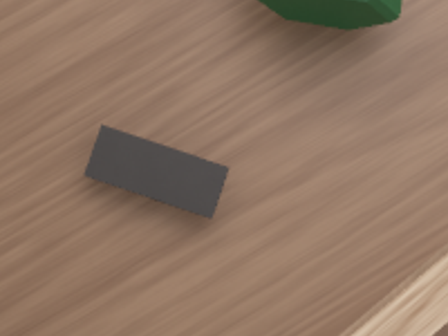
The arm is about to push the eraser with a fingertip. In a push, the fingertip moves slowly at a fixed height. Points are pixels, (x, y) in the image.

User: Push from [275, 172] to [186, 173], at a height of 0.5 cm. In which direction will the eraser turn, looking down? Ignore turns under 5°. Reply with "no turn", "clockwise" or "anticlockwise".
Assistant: no turn

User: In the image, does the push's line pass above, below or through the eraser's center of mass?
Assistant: Through it
